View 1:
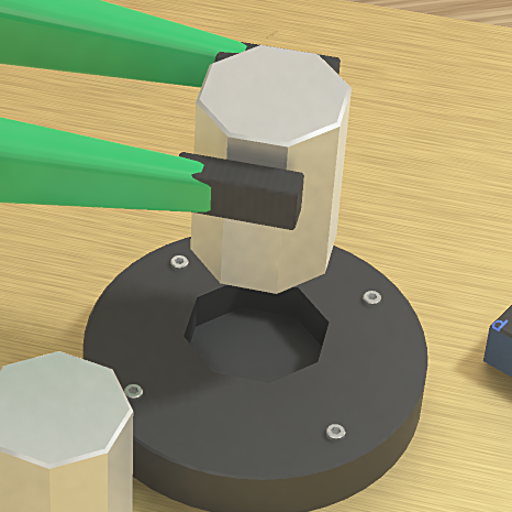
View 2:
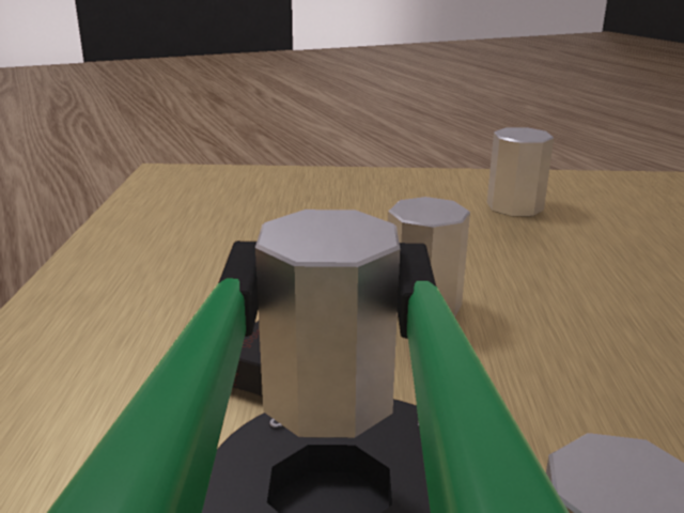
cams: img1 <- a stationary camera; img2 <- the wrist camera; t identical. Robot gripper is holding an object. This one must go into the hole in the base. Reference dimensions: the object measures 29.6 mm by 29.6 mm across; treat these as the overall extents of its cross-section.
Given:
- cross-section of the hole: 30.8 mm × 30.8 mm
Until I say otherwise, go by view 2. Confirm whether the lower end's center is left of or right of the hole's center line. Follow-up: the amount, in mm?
0.3 mm left
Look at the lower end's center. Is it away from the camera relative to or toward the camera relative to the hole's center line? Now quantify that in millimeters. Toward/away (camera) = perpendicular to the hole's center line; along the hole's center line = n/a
0.2 mm away
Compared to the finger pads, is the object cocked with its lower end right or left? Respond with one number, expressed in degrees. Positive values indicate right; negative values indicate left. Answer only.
0.2
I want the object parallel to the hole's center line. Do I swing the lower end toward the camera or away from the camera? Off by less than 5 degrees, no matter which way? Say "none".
none
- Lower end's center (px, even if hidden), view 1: (263,244)
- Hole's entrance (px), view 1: (256,329)
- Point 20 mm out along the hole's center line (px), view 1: (260,266)
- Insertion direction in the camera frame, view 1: [0.04, 0.66, 0.75]
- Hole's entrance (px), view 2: (330,484)
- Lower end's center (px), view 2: (328,398)
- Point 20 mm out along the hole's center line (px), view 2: (330,420)
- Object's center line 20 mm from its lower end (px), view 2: (328,325)
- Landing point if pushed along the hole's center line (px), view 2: (328,484)
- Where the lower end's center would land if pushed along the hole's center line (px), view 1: (257,328)
